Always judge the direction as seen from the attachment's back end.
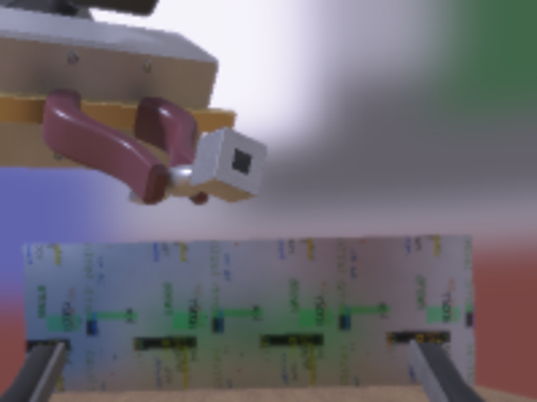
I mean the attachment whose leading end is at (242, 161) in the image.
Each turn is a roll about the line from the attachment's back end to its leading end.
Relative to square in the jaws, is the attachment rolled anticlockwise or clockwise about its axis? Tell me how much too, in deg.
Anticlockwise, 19°
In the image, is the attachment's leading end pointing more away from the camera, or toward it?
Toward
